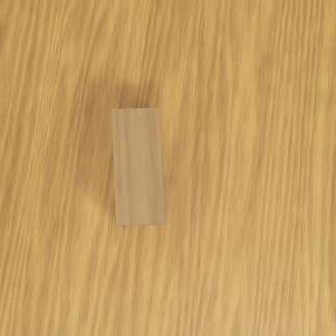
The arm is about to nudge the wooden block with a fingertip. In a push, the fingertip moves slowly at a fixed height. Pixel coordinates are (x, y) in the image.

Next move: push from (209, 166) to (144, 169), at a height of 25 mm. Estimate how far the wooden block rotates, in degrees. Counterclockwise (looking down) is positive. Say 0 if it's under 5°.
0
